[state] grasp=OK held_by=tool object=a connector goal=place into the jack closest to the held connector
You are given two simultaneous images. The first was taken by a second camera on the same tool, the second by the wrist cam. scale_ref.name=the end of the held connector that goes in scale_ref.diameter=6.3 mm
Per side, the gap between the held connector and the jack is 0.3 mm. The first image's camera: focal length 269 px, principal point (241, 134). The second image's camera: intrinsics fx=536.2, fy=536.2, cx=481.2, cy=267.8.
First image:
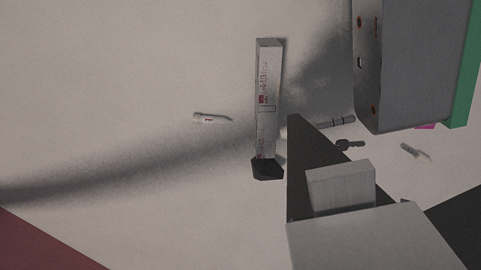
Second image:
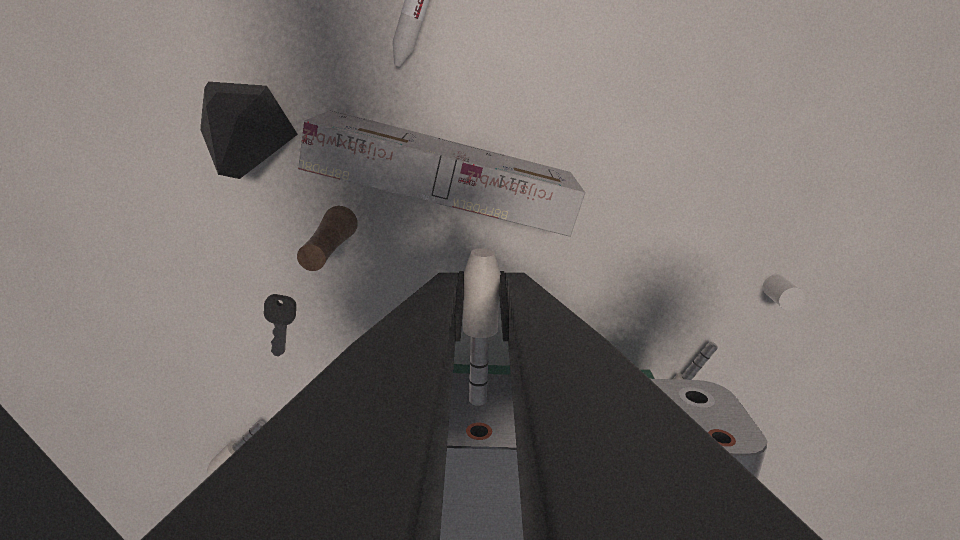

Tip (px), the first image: (354, 118)
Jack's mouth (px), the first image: (373, 110)
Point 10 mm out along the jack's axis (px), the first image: (360, 112)
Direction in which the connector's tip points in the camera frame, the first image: [0.97, -0.21, -0.08]
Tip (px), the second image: (477, 402)
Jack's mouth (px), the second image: (479, 431)
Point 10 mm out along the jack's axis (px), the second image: (479, 409)
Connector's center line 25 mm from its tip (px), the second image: (479, 342)
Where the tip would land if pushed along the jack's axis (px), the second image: (476, 438)
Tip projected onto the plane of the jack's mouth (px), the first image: (375, 113)

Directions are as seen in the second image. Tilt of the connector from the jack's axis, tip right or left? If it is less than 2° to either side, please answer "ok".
ok

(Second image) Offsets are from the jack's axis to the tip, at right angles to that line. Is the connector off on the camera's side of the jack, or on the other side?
the camera's side

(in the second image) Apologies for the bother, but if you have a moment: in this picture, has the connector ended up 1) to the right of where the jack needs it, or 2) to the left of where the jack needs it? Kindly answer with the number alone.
2

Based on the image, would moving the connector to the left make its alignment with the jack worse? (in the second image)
Yes
